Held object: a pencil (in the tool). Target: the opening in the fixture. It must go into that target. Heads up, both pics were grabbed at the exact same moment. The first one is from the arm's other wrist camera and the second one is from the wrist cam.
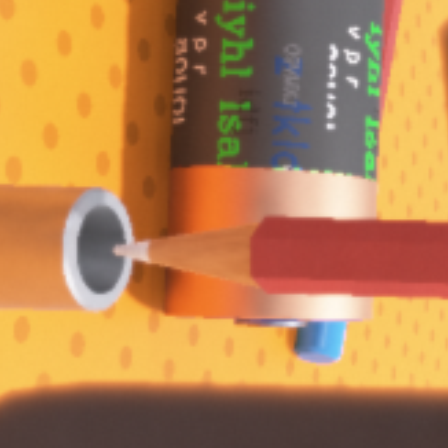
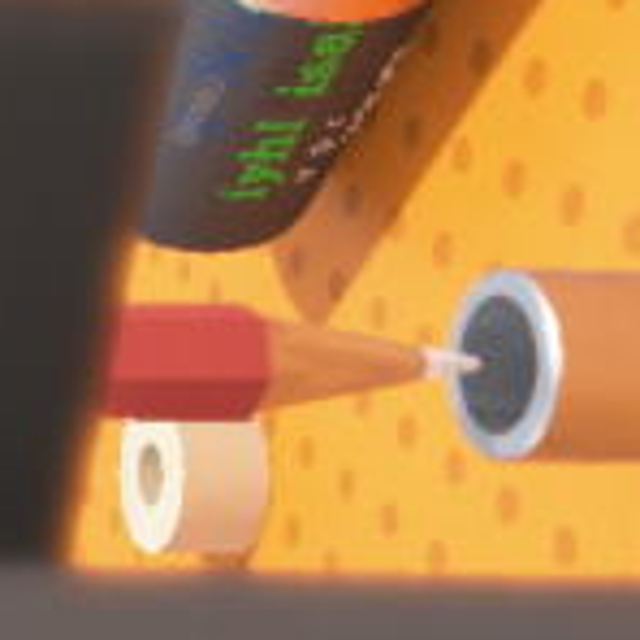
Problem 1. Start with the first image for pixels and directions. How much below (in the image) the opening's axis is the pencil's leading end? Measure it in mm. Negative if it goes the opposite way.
0

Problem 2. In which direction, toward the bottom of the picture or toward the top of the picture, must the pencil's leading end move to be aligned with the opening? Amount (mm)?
0 mm
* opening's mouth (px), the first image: (102, 249)
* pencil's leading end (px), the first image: (115, 250)
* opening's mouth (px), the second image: (496, 365)
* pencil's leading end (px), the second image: (475, 364)
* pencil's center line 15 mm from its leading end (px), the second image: (286, 362)
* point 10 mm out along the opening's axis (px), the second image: (370, 363)
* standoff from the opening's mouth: 2 mm
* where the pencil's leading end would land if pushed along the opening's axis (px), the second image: (496, 364)
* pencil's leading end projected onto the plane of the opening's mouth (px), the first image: (102, 249)
